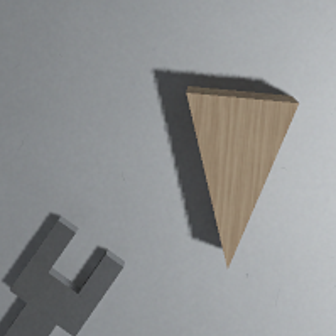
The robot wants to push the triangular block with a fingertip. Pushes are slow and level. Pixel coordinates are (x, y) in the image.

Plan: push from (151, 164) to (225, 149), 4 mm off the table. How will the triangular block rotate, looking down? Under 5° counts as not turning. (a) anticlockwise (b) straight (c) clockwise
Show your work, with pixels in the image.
In the image, it goes mostly right.
The center of mass is at (236, 149). Projected to the push's height, it's at (235, 144).
The push's line passes through the center of mass.
Pushing right, through the center of mass, slides it with almost no turn.
Answer: b
